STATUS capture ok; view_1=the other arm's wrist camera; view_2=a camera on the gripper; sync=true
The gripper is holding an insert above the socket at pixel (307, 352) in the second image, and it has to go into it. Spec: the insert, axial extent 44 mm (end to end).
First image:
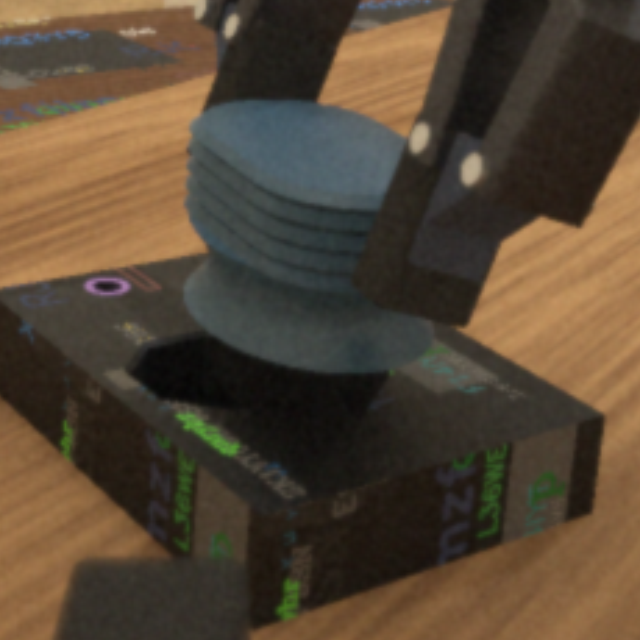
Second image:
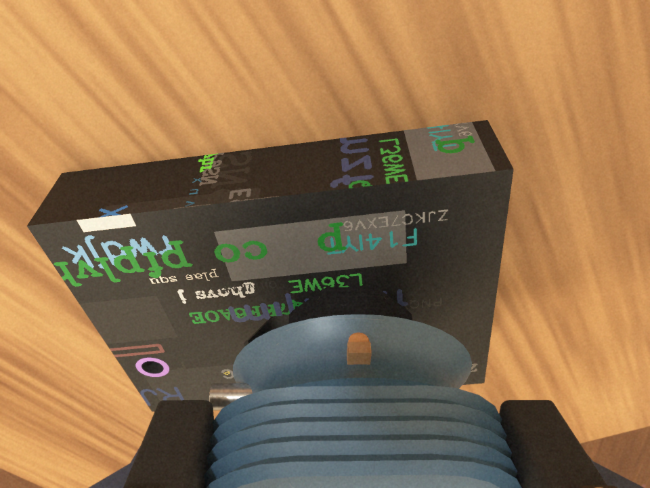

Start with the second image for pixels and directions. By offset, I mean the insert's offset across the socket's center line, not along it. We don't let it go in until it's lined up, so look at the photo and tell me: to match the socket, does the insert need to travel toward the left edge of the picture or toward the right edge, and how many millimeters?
Toward the left edge, 10 mm
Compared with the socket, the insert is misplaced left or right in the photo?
Right
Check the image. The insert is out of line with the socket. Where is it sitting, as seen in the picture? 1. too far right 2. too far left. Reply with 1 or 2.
1
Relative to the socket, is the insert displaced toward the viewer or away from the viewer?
Toward the viewer
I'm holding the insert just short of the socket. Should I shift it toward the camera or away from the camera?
I should shift it away from the camera.
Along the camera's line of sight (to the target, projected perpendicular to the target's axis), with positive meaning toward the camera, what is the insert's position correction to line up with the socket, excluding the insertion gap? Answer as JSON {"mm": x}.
{"mm": -11}
